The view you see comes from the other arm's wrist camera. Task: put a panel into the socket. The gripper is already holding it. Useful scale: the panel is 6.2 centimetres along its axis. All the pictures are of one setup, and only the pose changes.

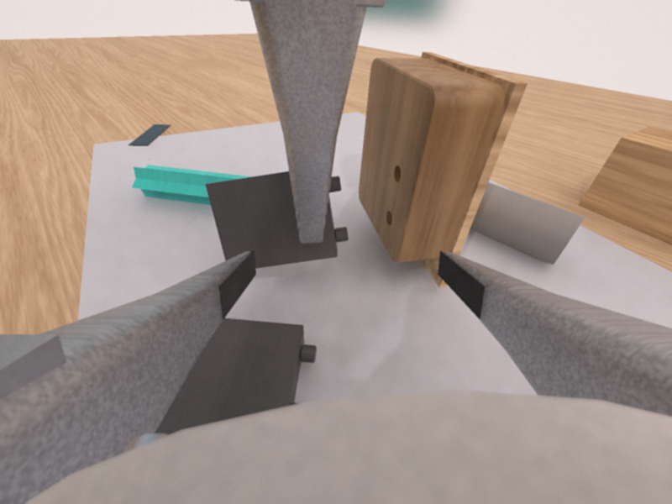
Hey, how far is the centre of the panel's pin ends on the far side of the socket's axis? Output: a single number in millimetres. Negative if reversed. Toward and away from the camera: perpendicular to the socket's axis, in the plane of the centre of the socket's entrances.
+2
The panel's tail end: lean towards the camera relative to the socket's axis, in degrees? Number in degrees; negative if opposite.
-13
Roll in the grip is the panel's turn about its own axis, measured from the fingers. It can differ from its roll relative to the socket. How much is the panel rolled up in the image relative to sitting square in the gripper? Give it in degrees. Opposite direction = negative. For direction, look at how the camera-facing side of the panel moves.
+24
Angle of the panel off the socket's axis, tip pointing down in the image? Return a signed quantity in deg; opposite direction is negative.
-4
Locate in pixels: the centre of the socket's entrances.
[393, 197]
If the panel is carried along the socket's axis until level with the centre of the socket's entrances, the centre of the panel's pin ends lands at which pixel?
[391, 205]
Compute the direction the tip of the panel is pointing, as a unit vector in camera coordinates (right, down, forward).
[0.99, -0.14, -0.04]

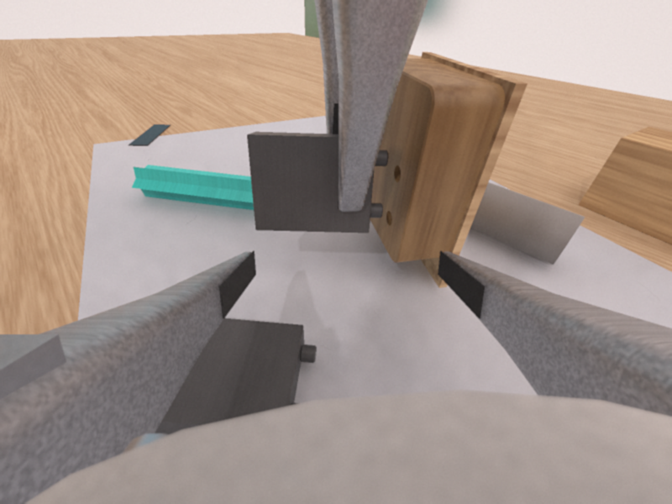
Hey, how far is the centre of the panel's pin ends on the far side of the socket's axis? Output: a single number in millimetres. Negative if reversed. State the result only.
-4
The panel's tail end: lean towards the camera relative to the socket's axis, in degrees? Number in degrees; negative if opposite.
-11
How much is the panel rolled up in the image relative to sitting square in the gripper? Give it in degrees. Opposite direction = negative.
+14
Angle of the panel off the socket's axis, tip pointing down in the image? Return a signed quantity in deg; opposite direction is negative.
+6
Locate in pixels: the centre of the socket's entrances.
[393, 197]
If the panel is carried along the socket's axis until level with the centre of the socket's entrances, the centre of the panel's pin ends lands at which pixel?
[395, 184]
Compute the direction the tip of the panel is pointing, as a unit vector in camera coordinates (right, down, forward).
[1.00, 0.02, 0.02]

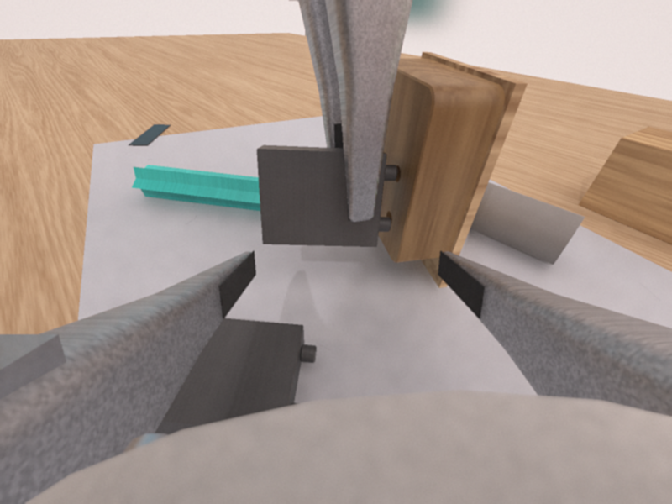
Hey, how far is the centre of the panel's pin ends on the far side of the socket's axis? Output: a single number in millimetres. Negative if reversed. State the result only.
-6
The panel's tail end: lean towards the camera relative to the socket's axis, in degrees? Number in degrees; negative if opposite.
-9
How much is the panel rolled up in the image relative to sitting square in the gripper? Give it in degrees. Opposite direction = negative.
-1
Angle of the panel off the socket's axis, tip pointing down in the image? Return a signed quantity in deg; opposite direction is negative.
+6
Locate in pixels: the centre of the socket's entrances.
[393, 197]
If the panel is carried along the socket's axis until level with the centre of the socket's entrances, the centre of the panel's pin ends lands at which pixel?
[398, 199]
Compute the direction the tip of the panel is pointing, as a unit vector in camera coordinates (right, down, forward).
[1.00, 0.02, 0.05]

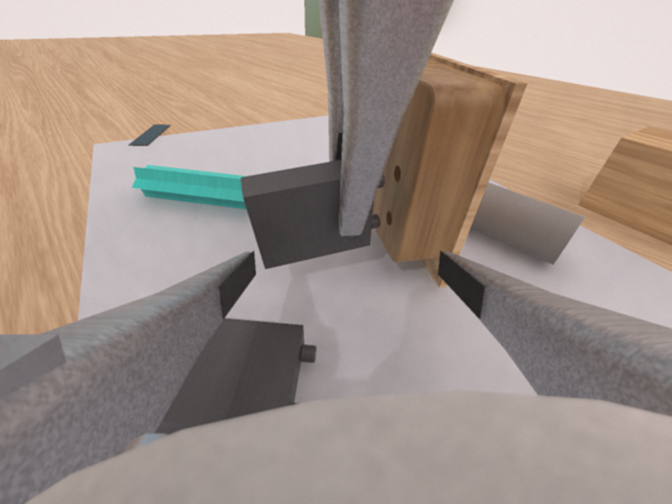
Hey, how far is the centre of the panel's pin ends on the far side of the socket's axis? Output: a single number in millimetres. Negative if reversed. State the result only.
-2
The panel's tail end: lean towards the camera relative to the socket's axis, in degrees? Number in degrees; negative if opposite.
0
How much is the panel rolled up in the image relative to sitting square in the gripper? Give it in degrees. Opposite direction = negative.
-6
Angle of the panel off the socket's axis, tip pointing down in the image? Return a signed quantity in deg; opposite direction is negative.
-7
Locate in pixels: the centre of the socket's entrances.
[393, 197]
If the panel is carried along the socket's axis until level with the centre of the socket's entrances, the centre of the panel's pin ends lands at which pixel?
[394, 200]
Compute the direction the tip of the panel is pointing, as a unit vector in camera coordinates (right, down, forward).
[0.96, -0.22, 0.17]

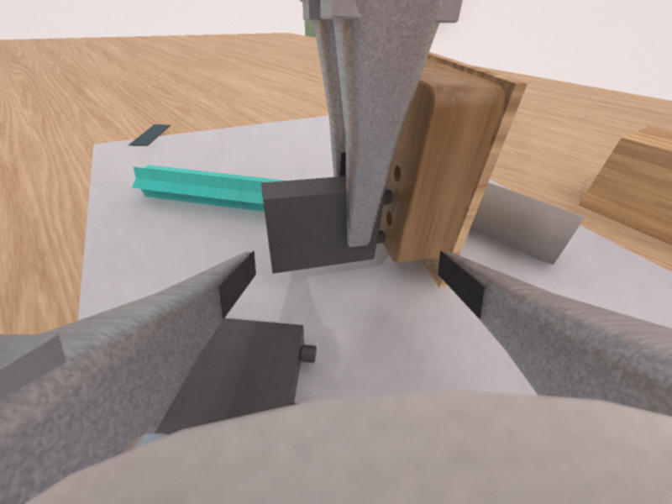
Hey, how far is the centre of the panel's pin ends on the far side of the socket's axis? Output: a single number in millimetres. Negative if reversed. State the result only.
+7
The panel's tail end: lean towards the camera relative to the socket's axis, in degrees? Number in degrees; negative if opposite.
+1
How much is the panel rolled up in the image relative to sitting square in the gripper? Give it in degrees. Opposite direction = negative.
-5
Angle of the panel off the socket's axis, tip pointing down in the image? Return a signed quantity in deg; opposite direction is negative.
-1
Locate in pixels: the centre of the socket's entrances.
[393, 197]
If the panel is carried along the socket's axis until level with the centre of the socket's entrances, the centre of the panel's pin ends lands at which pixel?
[389, 217]
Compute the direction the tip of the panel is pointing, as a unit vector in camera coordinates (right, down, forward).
[0.97, -0.13, 0.22]

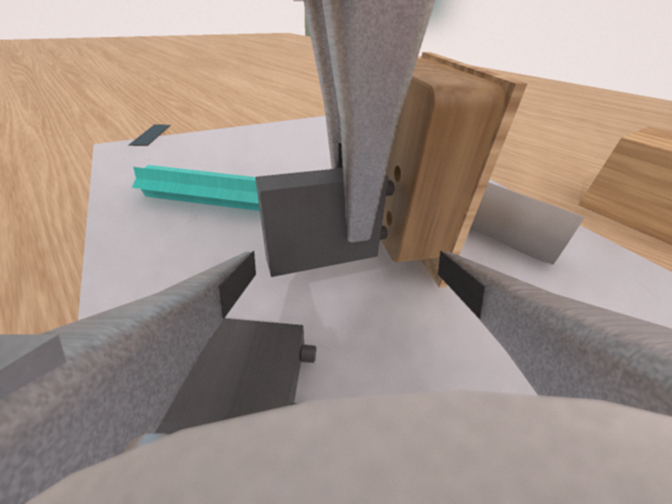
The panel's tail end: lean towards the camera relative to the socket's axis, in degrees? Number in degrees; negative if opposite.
+6
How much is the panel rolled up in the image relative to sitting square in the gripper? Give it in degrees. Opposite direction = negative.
0
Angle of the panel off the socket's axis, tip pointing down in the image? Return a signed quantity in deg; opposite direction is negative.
-3
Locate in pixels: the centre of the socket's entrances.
[393, 197]
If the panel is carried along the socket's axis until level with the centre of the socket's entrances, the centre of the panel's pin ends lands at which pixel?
[393, 210]
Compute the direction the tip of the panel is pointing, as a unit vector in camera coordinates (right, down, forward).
[0.94, -0.17, 0.28]

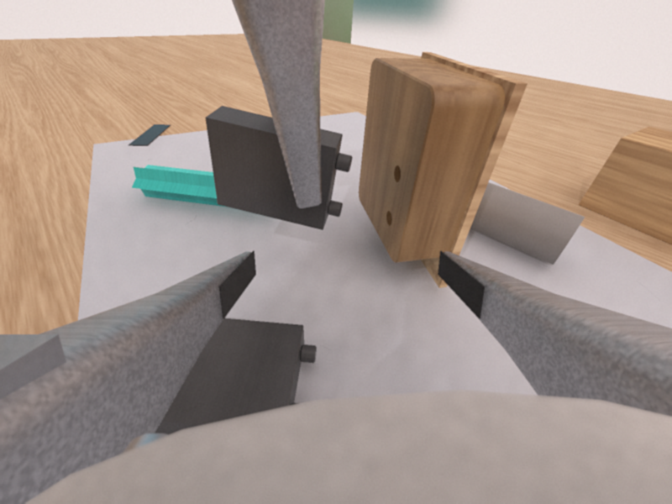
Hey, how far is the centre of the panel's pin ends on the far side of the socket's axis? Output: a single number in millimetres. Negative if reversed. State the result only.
-4
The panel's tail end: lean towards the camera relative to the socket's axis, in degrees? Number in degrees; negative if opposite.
-16
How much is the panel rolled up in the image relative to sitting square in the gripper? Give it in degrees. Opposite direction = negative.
-6
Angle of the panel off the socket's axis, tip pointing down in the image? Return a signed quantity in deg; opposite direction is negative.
+18
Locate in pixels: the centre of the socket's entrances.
[393, 197]
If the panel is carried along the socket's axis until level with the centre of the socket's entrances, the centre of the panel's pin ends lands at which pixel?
[396, 185]
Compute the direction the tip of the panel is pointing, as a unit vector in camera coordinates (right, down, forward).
[0.97, 0.24, -0.03]

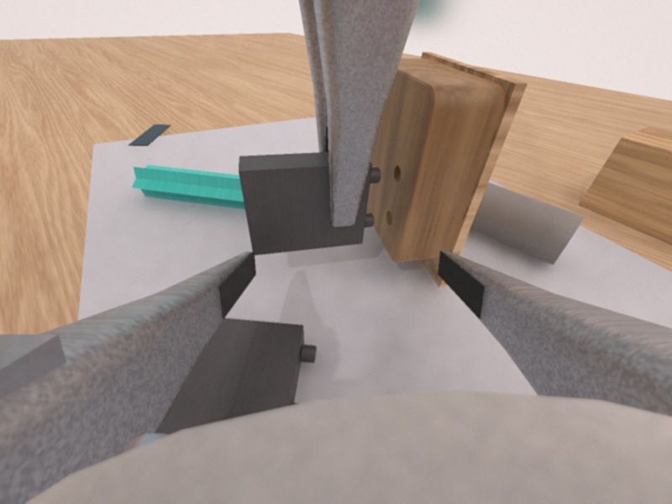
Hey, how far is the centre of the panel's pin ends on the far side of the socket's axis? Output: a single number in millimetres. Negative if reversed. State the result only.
0
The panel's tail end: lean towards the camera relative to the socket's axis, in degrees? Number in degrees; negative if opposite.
0
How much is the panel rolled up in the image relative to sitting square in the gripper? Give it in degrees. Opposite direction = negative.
0
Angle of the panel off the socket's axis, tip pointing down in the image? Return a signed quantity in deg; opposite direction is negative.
0
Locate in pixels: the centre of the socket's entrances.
[393, 197]
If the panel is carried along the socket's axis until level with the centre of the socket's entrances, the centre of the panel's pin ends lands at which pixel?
[393, 197]
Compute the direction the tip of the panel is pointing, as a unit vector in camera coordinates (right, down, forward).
[0.97, -0.11, 0.19]
